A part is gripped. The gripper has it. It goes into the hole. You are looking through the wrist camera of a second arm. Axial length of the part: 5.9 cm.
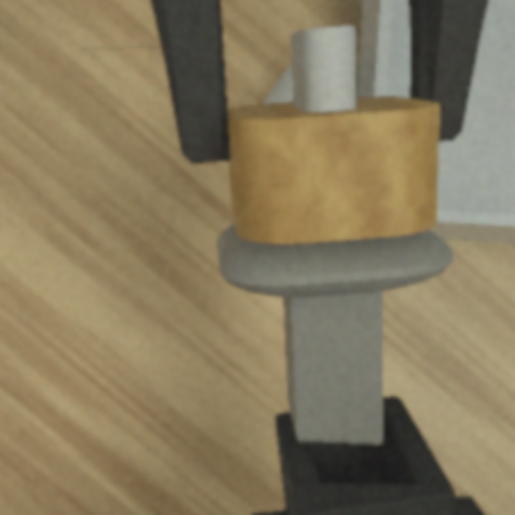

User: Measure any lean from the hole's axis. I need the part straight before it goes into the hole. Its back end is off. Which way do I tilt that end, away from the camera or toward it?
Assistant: Toward the camera.
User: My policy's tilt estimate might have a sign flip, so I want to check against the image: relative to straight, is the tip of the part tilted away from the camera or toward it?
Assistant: The tip is tilted toward the camera.
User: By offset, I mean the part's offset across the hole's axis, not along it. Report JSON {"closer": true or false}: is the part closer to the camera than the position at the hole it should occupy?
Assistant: {"closer": false}
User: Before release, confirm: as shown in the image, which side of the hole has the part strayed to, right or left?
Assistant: Left
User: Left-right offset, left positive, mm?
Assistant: 3.6 mm
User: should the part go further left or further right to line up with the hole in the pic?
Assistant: further right
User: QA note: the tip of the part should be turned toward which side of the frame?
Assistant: Right
